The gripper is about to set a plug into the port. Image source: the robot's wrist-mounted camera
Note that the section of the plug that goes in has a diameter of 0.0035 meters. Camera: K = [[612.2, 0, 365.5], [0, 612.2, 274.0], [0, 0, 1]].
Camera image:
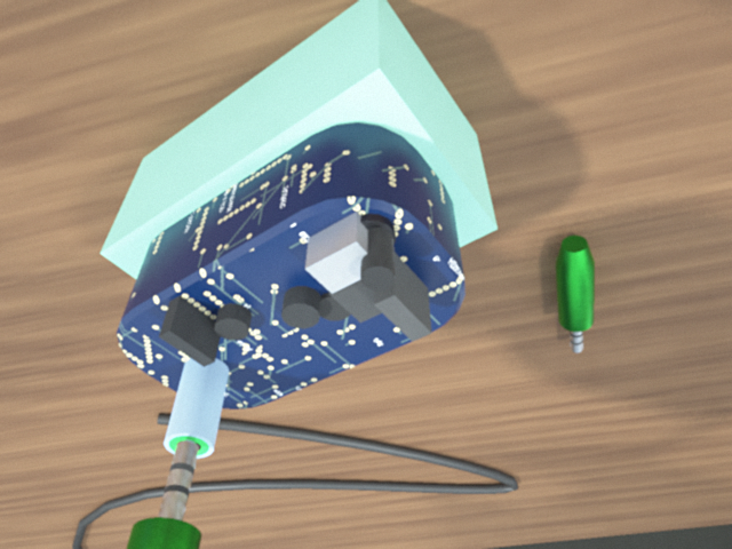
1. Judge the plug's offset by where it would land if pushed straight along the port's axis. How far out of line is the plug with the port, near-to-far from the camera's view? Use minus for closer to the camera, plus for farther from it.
-3 mm
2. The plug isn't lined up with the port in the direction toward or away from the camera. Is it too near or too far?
Too near
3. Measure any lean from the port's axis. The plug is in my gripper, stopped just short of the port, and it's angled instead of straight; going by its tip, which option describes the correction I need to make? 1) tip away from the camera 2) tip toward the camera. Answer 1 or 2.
2
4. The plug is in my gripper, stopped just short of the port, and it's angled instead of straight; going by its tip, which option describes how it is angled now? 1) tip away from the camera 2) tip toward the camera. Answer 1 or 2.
1
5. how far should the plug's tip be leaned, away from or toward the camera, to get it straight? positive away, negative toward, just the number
-2°
